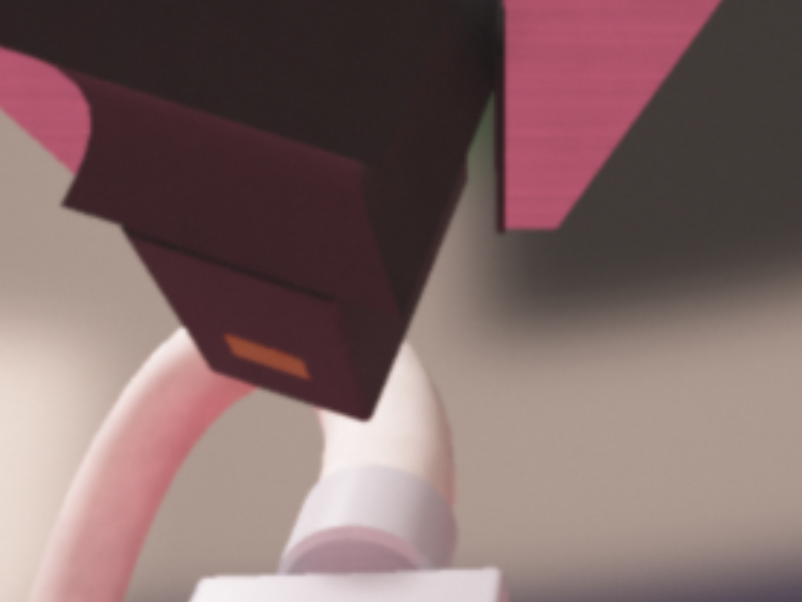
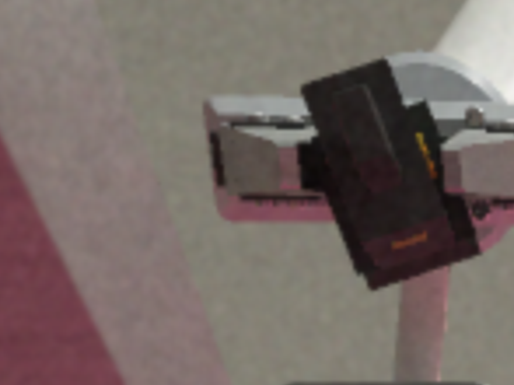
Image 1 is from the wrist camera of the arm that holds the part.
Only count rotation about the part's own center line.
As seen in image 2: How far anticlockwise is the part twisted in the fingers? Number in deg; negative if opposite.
+19
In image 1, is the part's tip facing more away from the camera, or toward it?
away
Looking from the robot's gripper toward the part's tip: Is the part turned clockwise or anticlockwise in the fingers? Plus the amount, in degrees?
19° clockwise
